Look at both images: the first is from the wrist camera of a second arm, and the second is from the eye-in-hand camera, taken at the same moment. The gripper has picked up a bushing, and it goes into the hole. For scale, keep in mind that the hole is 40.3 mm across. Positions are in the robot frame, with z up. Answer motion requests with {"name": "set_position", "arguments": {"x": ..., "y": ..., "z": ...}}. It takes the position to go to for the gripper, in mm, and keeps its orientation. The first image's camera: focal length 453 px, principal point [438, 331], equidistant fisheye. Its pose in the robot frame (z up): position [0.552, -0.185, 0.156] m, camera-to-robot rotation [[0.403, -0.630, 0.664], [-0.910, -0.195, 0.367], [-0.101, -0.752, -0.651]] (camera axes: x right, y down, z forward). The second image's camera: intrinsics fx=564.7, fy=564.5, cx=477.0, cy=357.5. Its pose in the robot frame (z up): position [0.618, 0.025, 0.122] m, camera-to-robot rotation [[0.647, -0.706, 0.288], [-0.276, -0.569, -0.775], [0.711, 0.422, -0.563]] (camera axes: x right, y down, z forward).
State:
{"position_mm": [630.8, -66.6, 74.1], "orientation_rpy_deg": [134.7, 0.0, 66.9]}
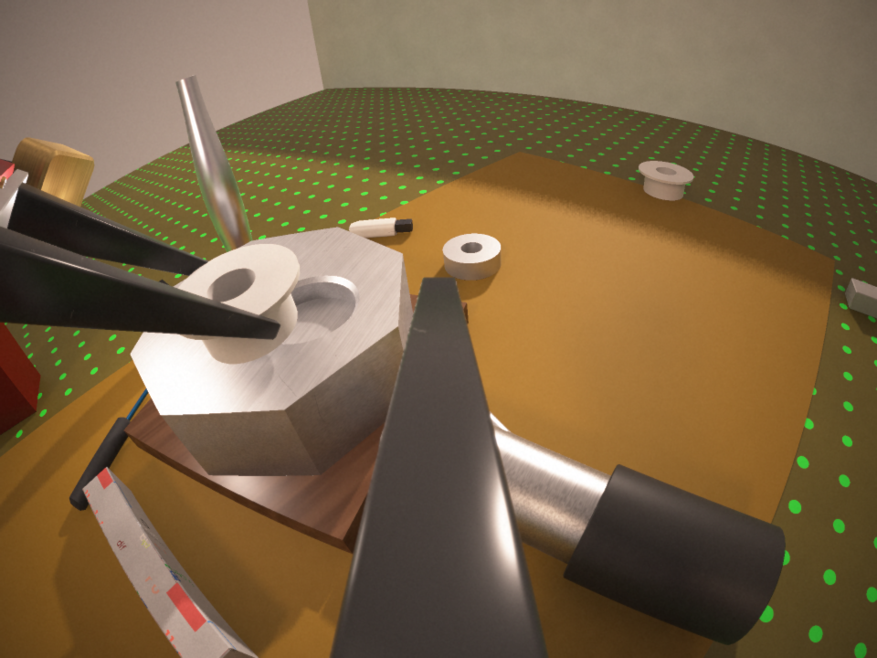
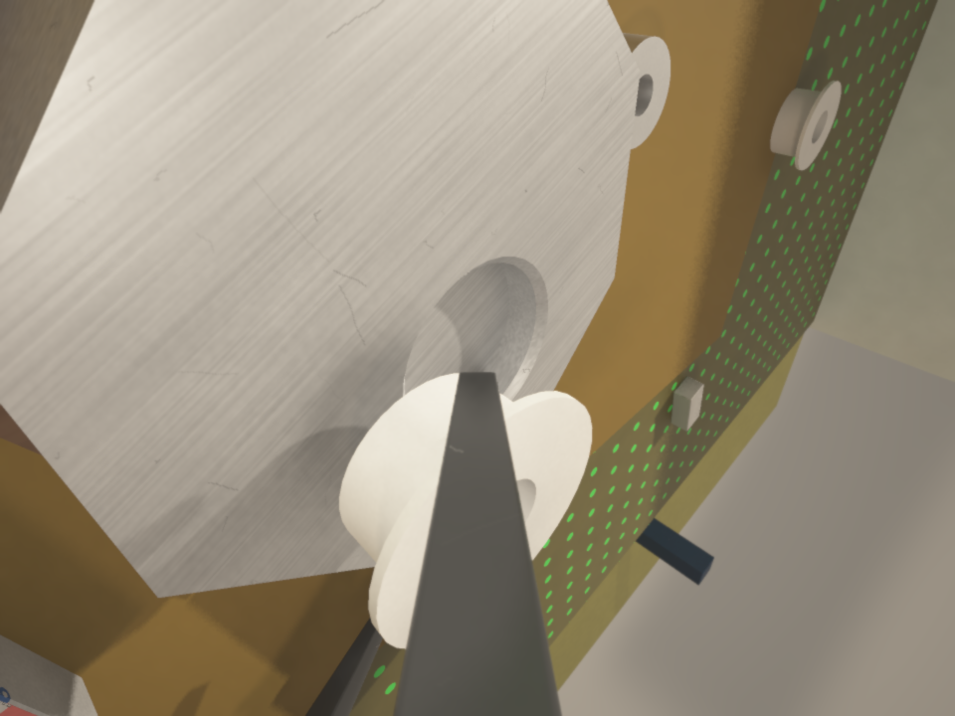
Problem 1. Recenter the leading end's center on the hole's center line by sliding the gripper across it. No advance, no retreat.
{"name": "set_position", "arguments": {"x": 656.6, "y": -70.9, "z": 74.1}}
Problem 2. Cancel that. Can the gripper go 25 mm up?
{"name": "set_position", "arguments": {"x": 630.8, "y": -66.6, "z": 99.1}}
